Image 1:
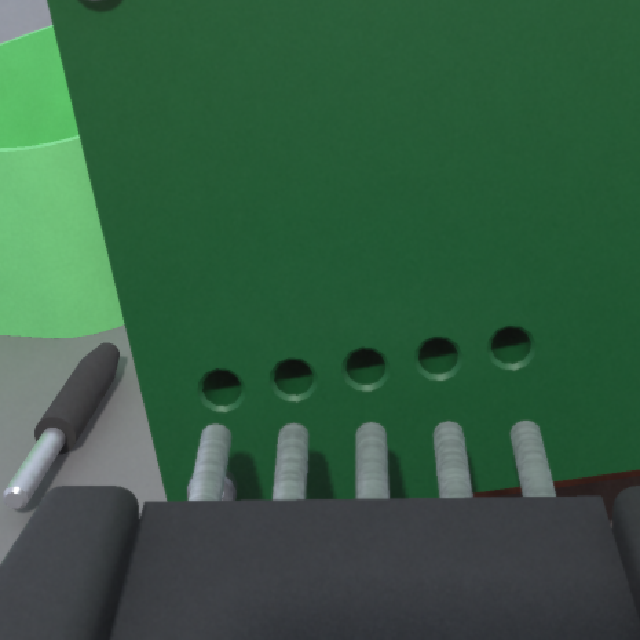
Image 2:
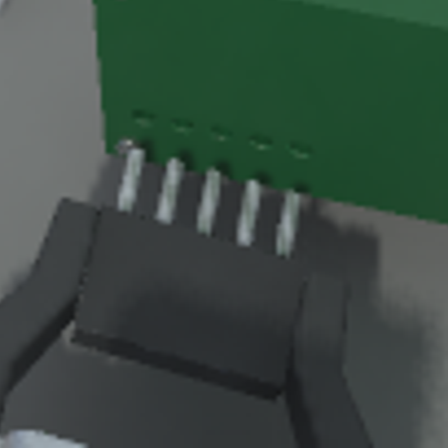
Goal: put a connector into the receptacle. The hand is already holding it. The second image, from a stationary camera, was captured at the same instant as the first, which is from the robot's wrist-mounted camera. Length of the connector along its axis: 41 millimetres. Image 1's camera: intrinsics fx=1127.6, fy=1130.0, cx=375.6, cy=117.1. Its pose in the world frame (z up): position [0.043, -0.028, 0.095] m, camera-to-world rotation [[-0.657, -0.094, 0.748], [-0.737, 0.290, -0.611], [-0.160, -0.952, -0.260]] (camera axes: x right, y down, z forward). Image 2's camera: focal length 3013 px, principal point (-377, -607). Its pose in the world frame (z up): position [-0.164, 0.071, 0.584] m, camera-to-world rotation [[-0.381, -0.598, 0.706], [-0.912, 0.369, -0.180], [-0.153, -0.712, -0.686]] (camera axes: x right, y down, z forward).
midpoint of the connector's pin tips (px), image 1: (371, 435)
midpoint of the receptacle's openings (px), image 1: (365, 369)
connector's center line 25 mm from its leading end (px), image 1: (375, 623)
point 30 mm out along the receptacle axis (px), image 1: (362, 542)
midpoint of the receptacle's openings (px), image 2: (221, 133)
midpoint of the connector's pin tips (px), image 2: (215, 173)
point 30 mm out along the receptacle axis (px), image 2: (192, 262)
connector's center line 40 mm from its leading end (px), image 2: (176, 359)
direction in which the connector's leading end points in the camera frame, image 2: [0.30, -0.76, 0.57]
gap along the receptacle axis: 7 mm
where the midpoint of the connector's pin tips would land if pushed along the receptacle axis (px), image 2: (222, 143)
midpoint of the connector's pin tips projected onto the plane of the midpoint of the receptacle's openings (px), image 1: (371, 399)

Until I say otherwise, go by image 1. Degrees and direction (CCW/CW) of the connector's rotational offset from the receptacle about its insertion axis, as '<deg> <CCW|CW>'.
9 CW

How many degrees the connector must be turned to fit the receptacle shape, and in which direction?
9° counterclockwise

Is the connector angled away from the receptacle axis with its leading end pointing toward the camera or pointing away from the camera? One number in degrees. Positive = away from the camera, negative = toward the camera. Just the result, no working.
-6

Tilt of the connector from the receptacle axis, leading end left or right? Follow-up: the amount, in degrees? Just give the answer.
left, 1°

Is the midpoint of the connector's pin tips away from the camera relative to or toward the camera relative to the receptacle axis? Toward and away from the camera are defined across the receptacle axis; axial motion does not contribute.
away

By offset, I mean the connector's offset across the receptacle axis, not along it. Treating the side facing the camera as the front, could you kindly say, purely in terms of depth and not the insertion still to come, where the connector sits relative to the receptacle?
Behind it
